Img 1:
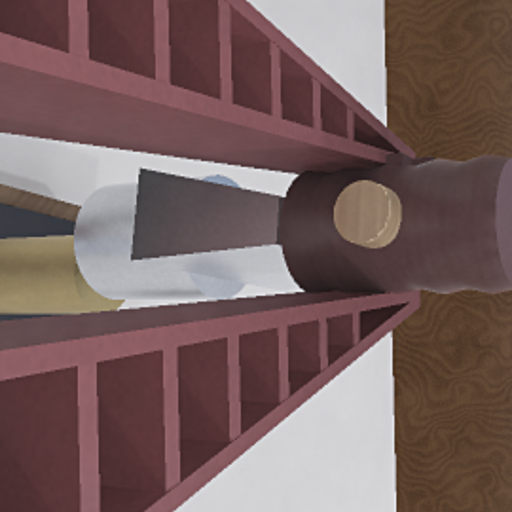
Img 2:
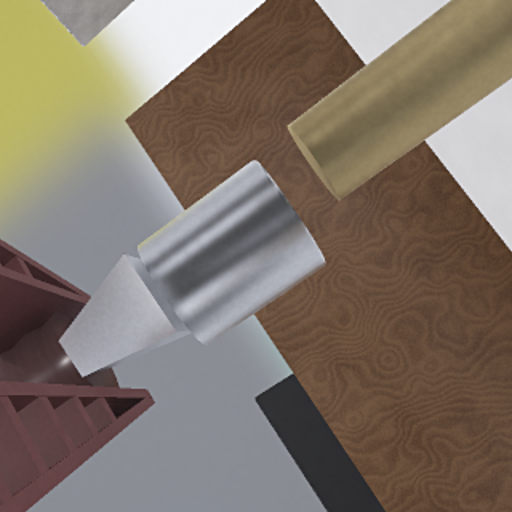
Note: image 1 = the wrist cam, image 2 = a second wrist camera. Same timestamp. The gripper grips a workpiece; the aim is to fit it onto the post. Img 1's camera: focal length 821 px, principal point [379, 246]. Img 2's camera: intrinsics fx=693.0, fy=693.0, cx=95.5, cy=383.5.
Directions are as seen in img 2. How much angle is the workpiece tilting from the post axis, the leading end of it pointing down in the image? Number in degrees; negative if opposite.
1
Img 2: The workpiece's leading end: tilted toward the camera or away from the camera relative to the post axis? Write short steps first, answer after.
If it were straight, the workpiece would be seen about 89° from end-on
It's seen about 86° from end-on
Its tail end leans 89 - 86 = 3° toward the camera, so its leading end points away from the camera
Answer: away
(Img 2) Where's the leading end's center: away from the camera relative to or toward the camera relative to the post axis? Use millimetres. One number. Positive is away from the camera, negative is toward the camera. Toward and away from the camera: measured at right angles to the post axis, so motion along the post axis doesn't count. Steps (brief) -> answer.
Img 2: leading end at [290, 212], post at [313, 163]
Img 1: leading end at [118, 242], post at [104, 273]
Let g be the gap along the axis, d the offset away from img 2's camera, and s the offset downward in img 2
s ≈ 4.6 mm
In img 2 it looks 7.5 mm out along the axis: 1.0 g + 0.08 d = 7.5
In img 1 it looks 2.6 mm out along the axis: 0.73 g + 0.66 d + 0.19 s = 2.6
Solving: g = 8.0 mm, d = -6.2 mm
Answer: -6.2
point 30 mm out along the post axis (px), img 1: [228, 271]
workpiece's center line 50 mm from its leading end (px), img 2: [66, 370]
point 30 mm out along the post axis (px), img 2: [176, 264]
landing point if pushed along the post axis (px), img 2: [330, 183]
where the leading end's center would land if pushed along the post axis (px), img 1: [86, 243]
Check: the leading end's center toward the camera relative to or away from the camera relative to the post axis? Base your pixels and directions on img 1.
toward
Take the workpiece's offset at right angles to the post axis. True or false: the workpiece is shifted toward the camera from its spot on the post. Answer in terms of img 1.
True
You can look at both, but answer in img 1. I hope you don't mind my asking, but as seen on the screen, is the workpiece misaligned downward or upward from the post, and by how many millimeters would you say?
Upward, 6.2 mm
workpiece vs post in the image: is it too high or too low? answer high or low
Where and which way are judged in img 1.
high
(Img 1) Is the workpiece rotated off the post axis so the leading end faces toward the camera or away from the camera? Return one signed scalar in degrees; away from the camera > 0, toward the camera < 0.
3
